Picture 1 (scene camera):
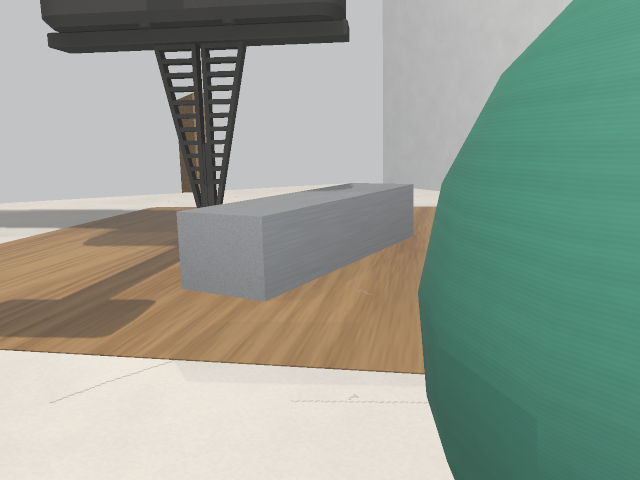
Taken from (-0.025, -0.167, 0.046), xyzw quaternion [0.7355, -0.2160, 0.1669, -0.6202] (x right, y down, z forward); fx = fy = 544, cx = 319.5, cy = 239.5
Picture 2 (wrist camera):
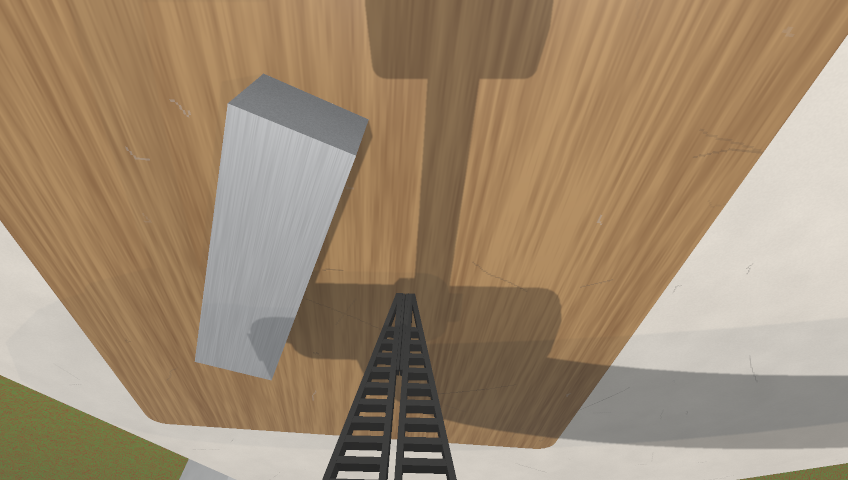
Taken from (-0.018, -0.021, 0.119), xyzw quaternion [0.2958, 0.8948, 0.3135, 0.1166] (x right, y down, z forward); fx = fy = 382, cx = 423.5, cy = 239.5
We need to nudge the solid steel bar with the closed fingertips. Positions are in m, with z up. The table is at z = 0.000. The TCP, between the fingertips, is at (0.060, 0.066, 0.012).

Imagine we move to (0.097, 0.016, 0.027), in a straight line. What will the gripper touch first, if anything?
The solid steel bar

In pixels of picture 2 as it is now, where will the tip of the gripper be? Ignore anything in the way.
(233, 292)
